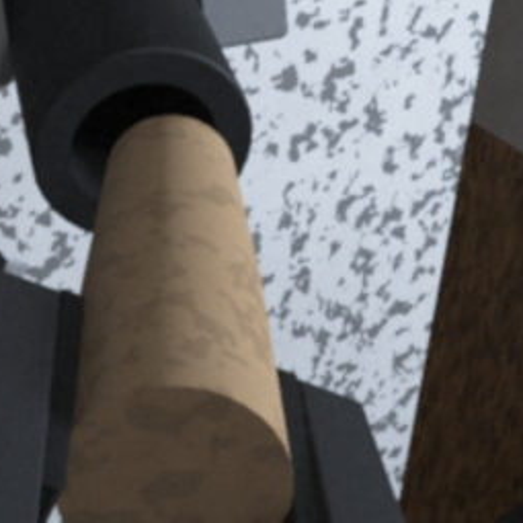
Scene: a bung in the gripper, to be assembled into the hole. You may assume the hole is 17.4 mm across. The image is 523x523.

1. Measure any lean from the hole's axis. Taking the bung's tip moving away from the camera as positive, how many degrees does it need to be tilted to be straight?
-9°
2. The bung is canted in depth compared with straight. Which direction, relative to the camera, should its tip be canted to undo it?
Toward the camera
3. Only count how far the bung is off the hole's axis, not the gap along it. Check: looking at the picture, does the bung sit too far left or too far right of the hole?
Too far right
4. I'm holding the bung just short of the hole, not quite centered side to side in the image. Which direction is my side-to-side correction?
Leftward.
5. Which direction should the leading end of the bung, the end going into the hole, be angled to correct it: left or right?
left
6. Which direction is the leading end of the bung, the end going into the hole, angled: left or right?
right
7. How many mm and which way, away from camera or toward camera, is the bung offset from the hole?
2 mm toward the camera.
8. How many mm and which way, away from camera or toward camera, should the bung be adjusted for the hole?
2 mm away from the camera.
